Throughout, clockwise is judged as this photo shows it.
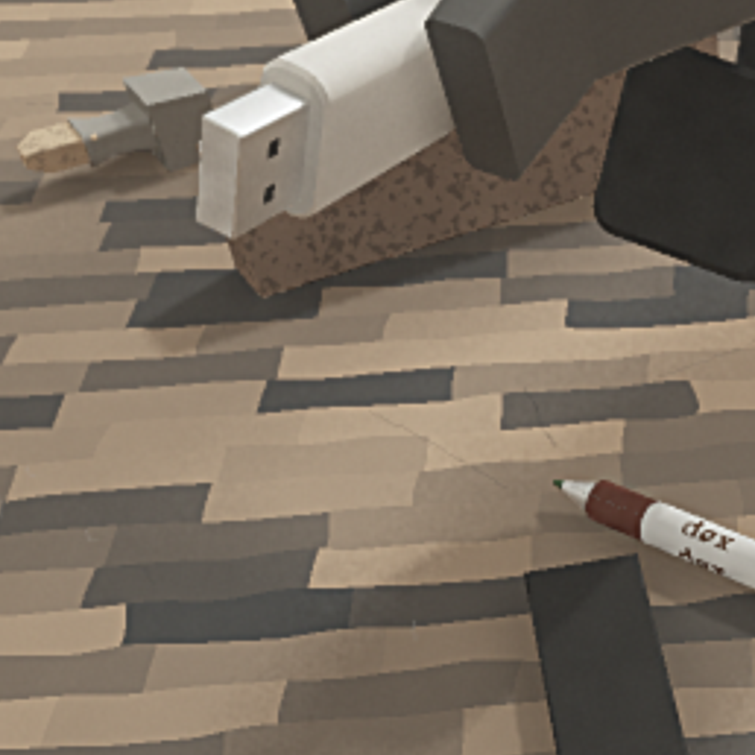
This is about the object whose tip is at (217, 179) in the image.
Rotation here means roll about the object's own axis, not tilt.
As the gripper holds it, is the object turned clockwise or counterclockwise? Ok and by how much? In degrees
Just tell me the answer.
Clockwise, 11°
